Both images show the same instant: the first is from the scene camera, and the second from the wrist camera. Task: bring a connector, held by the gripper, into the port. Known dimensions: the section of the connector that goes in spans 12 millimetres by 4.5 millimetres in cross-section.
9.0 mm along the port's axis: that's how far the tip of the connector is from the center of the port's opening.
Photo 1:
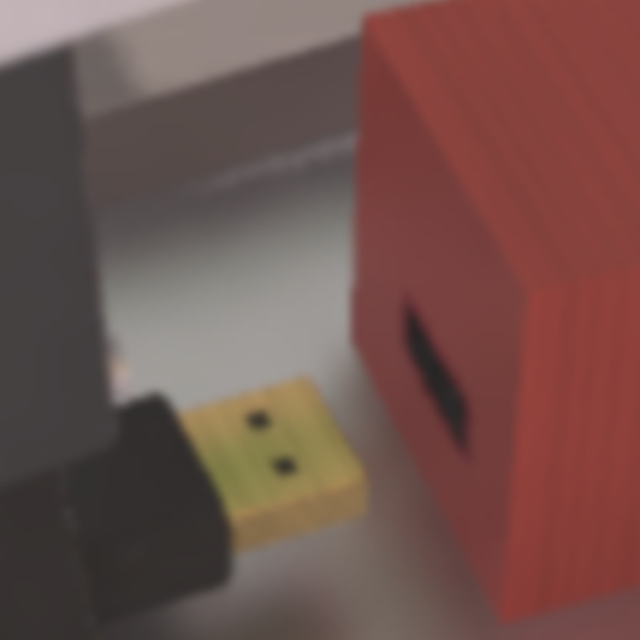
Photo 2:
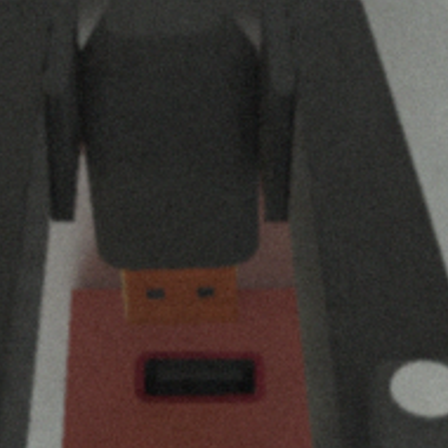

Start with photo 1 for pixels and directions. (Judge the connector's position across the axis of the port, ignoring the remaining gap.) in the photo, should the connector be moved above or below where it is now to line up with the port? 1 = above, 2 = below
1

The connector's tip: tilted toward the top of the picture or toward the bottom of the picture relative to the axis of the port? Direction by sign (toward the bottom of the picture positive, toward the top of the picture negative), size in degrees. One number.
-2

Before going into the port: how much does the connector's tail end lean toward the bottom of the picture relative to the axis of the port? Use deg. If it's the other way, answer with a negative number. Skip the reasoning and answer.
2

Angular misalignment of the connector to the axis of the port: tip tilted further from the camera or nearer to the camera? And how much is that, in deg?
2 deg further

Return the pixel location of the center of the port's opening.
(435, 375)

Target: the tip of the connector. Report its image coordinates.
(338, 443)

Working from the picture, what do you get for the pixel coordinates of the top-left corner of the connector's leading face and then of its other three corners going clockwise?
(308, 372), (369, 475), (368, 516), (307, 412)

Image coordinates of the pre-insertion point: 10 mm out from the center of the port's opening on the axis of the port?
(318, 404)

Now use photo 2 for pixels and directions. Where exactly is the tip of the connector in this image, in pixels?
(182, 309)

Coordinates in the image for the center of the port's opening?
(199, 377)

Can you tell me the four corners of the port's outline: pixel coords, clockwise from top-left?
(143, 358), (254, 358), (256, 395), (143, 395)

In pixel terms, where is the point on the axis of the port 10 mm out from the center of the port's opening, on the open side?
(201, 323)

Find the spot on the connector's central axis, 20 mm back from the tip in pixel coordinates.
(174, 184)

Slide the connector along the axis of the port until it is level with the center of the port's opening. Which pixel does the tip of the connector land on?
(181, 358)

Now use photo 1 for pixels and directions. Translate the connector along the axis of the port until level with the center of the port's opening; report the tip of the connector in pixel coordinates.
(443, 416)

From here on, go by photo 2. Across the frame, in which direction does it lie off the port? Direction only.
left

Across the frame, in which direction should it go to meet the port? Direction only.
right

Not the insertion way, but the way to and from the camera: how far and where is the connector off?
2.7 mm too far from the camera
